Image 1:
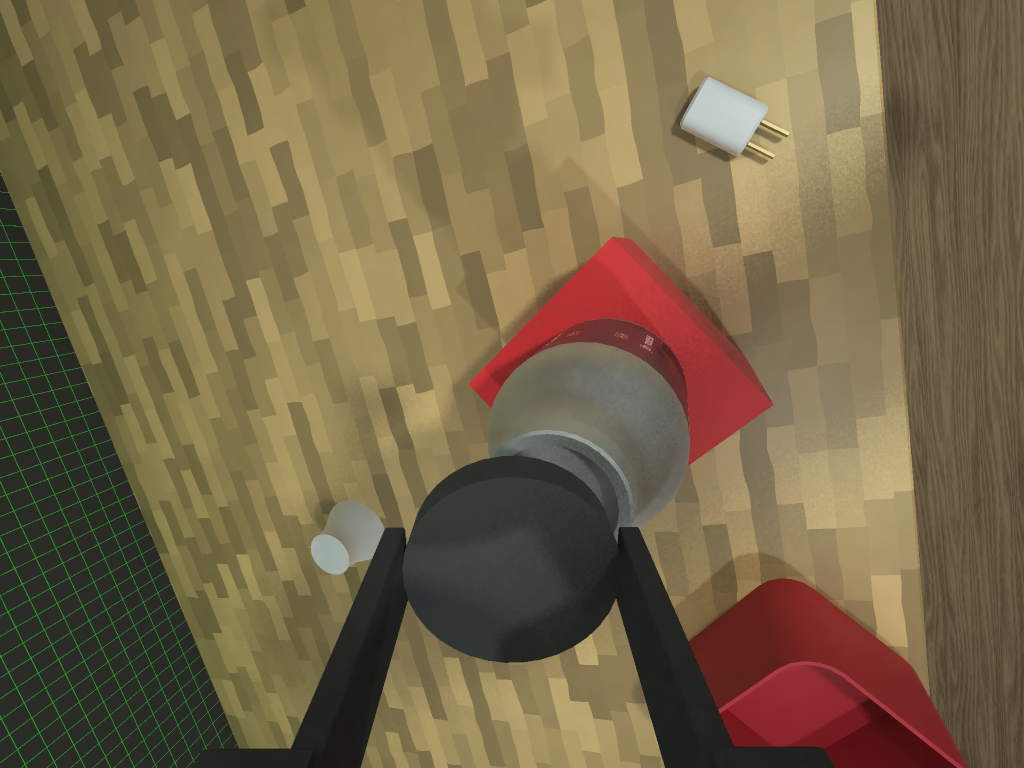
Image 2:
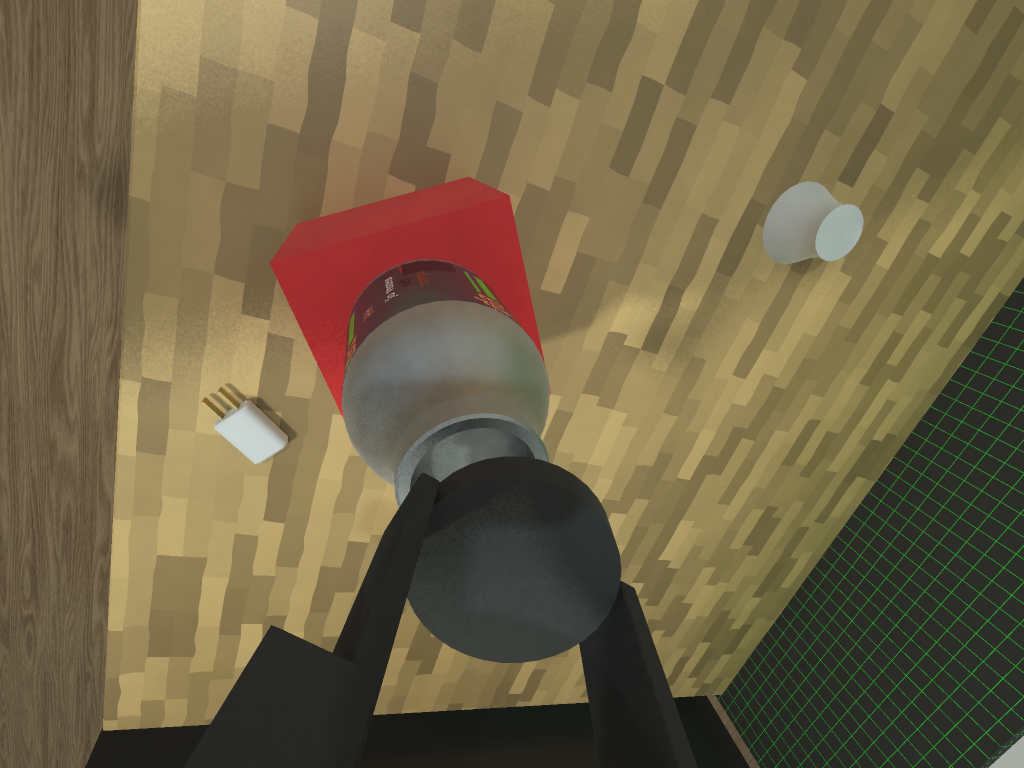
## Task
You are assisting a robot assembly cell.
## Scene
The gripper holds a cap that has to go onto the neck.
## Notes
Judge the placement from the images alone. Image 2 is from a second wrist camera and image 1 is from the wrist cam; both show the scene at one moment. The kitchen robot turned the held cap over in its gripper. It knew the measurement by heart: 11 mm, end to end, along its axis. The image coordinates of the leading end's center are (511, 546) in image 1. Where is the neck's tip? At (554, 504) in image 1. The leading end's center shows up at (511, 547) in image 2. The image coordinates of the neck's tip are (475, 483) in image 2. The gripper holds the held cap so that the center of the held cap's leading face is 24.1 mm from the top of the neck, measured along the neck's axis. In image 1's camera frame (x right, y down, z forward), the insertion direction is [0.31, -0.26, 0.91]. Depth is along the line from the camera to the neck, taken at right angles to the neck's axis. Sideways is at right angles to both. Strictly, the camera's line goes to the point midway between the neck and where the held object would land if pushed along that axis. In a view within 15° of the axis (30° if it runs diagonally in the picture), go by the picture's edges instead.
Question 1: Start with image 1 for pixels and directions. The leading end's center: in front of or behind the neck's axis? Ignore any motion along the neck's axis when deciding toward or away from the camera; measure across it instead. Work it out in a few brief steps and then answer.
Image 1: leading end at (511, 546), neck at (554, 504)
Image 2: leading end at (511, 547), neck at (475, 483)
Let g be the gap along the axis, d the offset away from image 1's camera, and s the offset to the right in image 1
s ≈ -4.9 mm
In image 1 it looks 14.4 mm out along the axis: 0.53 g + 0.85 d + 0.03 s = 14.4
In image 2 it looks 18.2 mm out along the axis: 0.64 g - 0.29 d - 0.72 s = 18.2
Solving: g = 23.9 mm, d = 2.2 mm
Answer: Behind

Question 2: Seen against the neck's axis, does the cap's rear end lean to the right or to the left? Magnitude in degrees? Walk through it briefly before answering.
Leading end at (511, 546)
10 mm back along its center line: (512, 572)
If it were straight, that would be at (499, 570)
The difference has a component of 12.4 px to the right
At about 4.26 px/mm, that's 12.4 / 4.26 = 2.9 mm
Its rear end leans asin(2.9 / 10) = 17° that way, so its leading end points to the left
Answer: Right, 17°

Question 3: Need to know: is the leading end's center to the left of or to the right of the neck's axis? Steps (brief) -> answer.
Leading end at (511, 546), neck at (554, 504)
Gap along the axis ≈ 24.1 mm
Pushed straight on, it lands at (536, 502)
Its miss has a component of 16.7 px to the left
Scale that way ≈ 3.38 px/mm
Offset = 16.7 / 3.38 = 4.9 mm
Answer: Left
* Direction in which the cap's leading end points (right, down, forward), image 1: [0.00, -0.29, 0.96]
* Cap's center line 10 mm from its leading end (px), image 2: (511, 572)
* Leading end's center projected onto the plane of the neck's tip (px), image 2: (491, 488)
